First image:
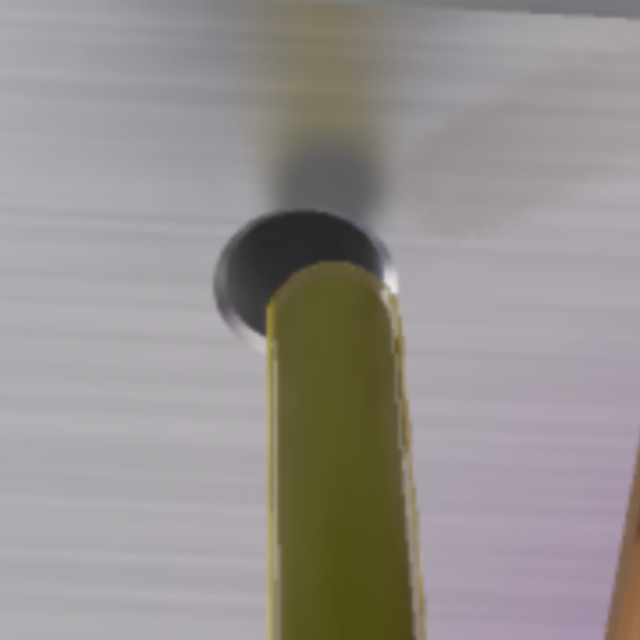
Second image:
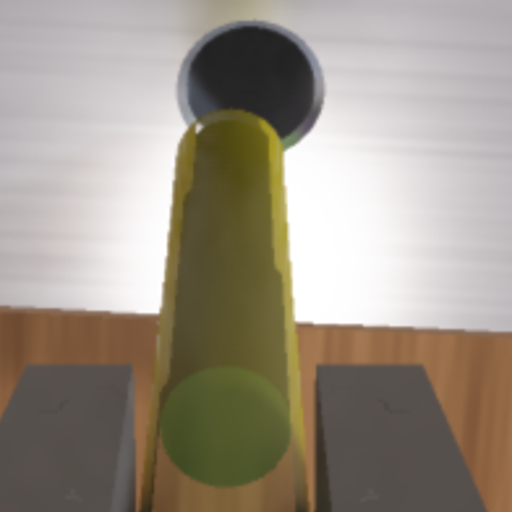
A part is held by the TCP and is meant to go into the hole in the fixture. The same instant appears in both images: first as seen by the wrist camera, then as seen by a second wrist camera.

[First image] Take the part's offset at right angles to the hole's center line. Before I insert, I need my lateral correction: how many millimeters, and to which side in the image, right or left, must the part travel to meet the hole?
2.1 mm, left
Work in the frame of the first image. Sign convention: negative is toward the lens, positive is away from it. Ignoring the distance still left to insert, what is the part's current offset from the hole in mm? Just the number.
-3.0
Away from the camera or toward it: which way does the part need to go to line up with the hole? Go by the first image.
away
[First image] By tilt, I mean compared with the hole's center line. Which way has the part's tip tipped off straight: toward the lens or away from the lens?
Toward the lens, by 2.8°.
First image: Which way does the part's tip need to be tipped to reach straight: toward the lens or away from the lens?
Away from the lens, by 2.8°.
